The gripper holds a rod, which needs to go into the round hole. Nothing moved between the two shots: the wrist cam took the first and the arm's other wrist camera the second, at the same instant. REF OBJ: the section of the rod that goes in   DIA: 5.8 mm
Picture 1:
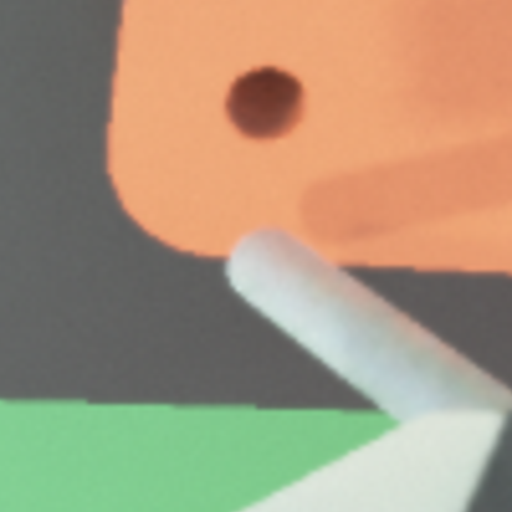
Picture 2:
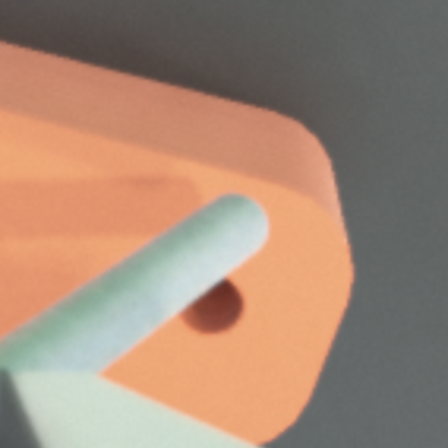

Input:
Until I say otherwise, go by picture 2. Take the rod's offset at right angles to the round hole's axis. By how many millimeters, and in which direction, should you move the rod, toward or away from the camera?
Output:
10.3 mm away from the camera
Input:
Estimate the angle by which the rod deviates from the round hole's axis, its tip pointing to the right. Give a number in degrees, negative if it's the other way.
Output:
20
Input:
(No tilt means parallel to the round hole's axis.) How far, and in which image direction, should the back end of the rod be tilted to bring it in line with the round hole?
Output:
20° to the right
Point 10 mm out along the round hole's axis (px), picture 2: [206, 346]
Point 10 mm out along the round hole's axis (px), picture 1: [271, 146]
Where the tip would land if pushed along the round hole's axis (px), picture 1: [262, 230]
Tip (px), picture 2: [235, 224]
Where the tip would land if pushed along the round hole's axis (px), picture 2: [235, 201]
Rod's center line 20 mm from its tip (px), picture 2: [137, 294]
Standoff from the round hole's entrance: 7.0 mm
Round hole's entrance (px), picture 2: [208, 305]
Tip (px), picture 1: [265, 263]
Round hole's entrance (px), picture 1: [267, 105]
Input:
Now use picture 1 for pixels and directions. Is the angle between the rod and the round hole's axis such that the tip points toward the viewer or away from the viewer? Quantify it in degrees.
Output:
Away, 1°
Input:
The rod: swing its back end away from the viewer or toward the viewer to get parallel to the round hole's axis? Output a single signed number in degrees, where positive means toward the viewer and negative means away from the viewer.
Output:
-1
